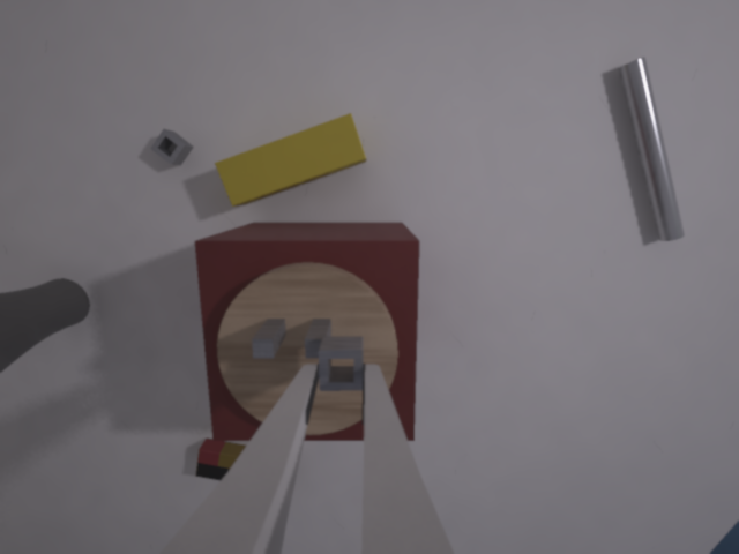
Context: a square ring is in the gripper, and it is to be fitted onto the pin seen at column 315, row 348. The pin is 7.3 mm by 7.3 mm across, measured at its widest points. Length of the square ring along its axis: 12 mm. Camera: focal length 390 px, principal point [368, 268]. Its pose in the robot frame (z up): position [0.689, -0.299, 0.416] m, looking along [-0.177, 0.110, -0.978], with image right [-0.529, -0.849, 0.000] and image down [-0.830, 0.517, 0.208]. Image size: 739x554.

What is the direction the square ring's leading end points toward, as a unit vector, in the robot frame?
[0.01, 0.01, -1.00]
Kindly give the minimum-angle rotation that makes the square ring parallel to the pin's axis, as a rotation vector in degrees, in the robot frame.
[-1, 0, 0]
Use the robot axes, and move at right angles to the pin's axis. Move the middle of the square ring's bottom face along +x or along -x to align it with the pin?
+x
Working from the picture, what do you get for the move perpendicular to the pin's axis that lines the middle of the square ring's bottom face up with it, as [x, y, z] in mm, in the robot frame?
[7.2, 7.1, 0.0]
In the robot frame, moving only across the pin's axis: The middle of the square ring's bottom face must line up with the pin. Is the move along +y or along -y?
+y
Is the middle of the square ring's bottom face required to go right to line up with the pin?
No
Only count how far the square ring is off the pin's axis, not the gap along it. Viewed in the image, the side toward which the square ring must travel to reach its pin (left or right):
Left
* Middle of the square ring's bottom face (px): [342, 355]
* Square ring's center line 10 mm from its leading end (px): [341, 367]
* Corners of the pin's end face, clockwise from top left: [304, 339], [325, 339], [325, 358], [305, 358]
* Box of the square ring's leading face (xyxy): [322, 335, 363, 373]
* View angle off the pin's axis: 25°
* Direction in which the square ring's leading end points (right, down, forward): [-0.01, -0.21, 0.98]
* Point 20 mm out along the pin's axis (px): [306, 375]
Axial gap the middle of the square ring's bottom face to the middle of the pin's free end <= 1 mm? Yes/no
Yes
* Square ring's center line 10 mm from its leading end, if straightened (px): [340, 367]
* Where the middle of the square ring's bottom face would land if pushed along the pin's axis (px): [342, 354]
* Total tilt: 1°
